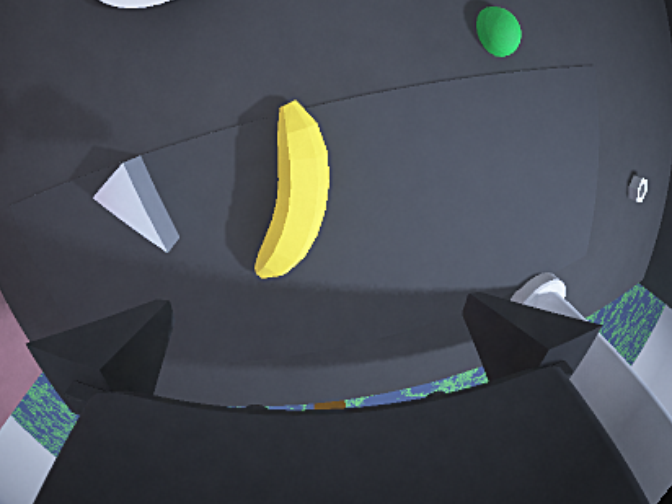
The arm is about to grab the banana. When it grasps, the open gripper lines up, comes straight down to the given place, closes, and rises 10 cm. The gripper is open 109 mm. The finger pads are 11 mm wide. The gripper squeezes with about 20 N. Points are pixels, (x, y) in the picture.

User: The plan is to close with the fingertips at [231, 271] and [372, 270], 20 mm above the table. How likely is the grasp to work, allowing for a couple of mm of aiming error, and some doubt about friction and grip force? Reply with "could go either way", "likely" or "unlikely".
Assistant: could go either way
